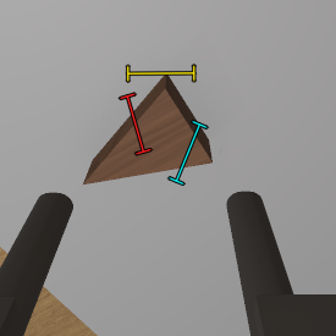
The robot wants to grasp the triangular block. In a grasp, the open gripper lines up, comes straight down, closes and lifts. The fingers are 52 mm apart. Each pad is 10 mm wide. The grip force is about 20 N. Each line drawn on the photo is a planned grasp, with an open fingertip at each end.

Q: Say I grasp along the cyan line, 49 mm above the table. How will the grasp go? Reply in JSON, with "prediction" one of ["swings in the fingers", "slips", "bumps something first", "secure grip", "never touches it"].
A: {"prediction": "never touches it"}
